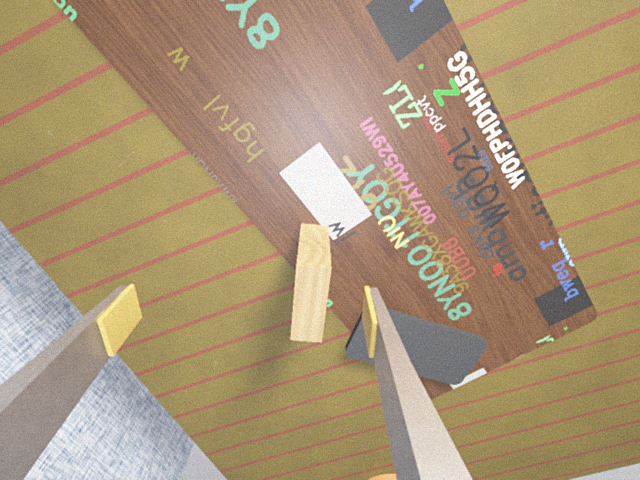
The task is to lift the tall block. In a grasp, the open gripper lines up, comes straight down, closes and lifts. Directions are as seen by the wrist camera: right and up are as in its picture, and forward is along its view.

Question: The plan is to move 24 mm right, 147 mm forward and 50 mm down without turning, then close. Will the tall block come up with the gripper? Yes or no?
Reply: No
